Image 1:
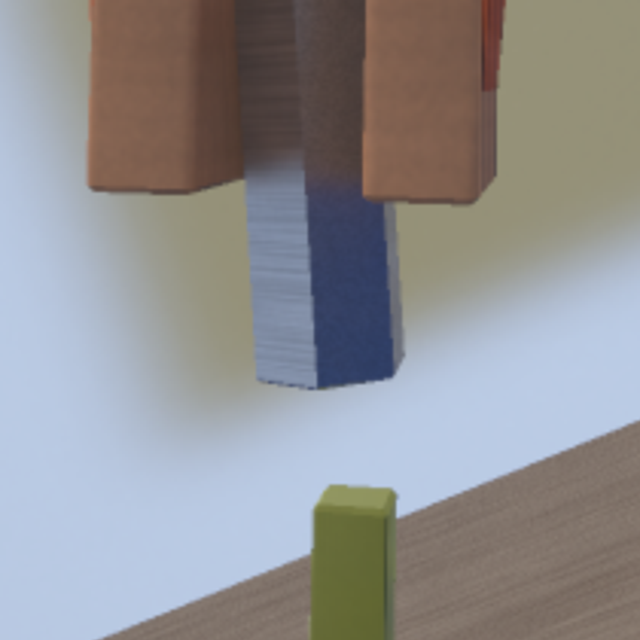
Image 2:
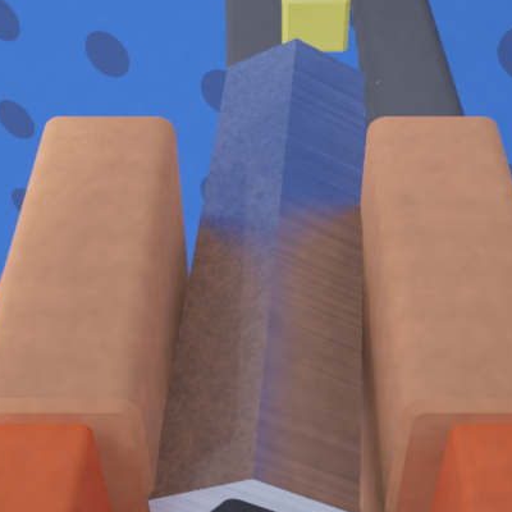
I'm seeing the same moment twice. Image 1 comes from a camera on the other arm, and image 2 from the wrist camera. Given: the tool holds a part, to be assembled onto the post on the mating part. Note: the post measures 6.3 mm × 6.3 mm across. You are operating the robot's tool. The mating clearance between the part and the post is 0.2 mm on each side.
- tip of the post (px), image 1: (355, 496)
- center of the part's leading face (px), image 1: (332, 370)
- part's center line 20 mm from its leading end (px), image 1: (318, 135)
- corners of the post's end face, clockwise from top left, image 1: (330, 484), (391, 488), (382, 508), (318, 503)
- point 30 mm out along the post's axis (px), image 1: (363, 139)
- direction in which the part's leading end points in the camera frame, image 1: [0.06, 1.00, -0.04]
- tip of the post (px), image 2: (316, 27)
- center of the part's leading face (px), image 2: (295, 98)
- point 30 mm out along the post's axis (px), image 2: (331, 262)
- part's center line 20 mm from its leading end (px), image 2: (278, 276)
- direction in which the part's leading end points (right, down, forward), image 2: [0.08, -0.69, 0.72]
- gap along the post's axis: 10 mm
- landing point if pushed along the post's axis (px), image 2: (293, 31)
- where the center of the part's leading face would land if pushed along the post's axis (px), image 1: (329, 495)
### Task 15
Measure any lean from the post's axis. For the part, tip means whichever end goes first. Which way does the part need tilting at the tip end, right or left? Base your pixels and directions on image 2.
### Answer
Left
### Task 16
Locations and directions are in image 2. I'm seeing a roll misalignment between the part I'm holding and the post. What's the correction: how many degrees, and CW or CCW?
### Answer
29.9° CCW
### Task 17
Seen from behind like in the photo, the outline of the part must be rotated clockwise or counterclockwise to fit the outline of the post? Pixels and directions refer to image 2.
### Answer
counterclockwise
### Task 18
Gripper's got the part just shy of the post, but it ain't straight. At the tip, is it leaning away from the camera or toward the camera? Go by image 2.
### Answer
Toward
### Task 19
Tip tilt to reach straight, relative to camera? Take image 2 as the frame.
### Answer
1.6° away from the camera.
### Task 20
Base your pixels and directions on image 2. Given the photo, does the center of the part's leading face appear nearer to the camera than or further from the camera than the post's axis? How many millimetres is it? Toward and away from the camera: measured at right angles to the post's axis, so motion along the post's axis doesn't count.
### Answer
0 mm
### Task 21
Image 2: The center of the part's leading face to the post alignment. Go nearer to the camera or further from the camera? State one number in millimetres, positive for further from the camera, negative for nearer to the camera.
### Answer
0
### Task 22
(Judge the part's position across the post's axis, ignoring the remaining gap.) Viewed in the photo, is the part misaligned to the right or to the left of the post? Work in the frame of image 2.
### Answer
Left
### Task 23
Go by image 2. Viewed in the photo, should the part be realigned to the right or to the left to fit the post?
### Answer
Right
